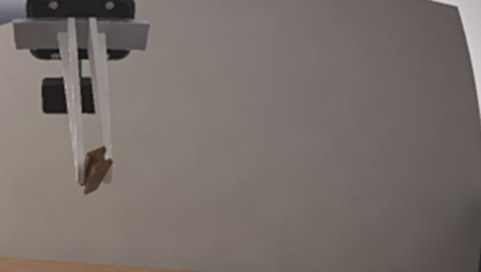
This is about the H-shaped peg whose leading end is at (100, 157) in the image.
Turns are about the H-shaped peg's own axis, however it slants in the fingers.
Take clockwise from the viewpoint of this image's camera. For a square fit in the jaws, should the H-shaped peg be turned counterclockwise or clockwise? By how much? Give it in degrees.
clockwise, 24°
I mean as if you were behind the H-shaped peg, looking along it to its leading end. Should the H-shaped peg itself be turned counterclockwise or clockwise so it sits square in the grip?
counterclockwise
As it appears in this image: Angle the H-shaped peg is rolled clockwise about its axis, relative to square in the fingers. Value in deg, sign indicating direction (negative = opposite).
-24
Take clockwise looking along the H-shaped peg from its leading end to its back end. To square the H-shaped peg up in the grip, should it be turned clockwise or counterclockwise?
clockwise
